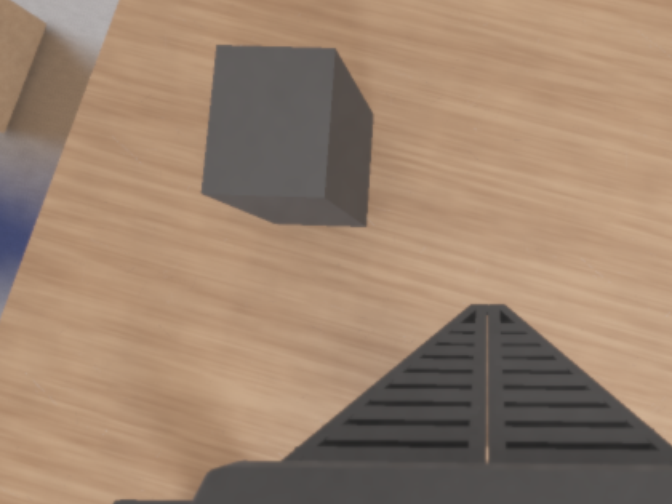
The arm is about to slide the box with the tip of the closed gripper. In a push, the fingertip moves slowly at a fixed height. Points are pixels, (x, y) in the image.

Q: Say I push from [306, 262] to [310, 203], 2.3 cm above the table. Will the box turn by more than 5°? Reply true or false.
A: false
